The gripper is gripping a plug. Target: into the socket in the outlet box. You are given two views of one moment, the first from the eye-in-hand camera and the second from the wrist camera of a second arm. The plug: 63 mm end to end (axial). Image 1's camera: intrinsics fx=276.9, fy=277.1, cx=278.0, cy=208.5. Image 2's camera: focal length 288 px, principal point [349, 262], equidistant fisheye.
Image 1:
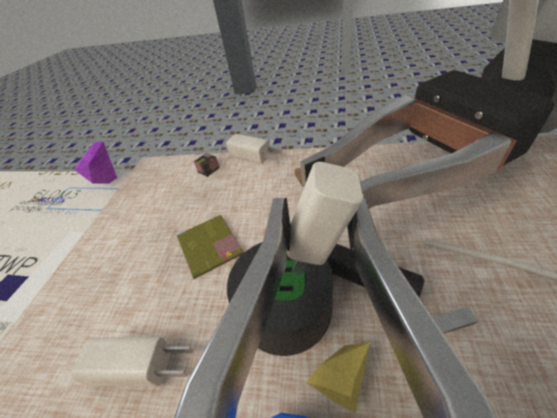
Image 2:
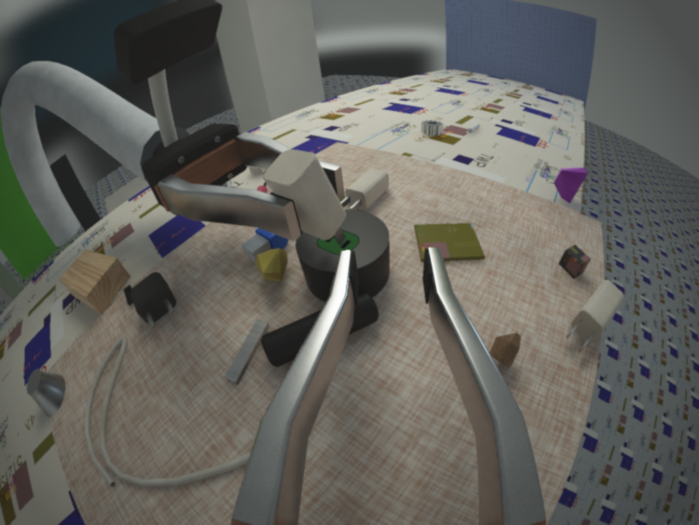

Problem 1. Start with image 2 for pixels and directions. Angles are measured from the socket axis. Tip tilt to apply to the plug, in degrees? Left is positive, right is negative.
+13.6°

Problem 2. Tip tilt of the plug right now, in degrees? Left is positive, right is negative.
-13.6°

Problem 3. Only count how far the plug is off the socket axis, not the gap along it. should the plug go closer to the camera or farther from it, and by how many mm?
farther from the camera, 7.8 mm

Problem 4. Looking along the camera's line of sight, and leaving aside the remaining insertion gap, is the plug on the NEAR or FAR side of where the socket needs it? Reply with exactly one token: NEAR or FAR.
NEAR

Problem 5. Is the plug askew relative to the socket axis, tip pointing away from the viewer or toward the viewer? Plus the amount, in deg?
14.5 deg away

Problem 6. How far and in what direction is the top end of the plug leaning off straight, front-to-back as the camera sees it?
14.5° toward the camera
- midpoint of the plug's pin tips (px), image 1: [297, 263]
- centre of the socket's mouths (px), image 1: [286, 278]
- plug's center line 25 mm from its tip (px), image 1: [310, 236]
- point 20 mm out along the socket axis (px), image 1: [283, 258]
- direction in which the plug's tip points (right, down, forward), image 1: [-0.22, 0.68, 0.70]
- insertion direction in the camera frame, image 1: [0.12, 0.71, 0.69]
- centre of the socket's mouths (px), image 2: [337, 241]
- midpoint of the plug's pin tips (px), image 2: [334, 237]
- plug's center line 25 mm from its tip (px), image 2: [318, 213]
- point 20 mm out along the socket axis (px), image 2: [333, 216]
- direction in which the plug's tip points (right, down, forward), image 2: [0.29, 0.45, 0.84]
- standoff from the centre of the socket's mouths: 9.8 mm
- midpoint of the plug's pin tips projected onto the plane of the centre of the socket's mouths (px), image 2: [336, 249]
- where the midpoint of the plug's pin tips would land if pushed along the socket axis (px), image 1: [298, 272]

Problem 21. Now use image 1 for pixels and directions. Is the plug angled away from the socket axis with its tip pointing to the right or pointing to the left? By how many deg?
19.5 deg left
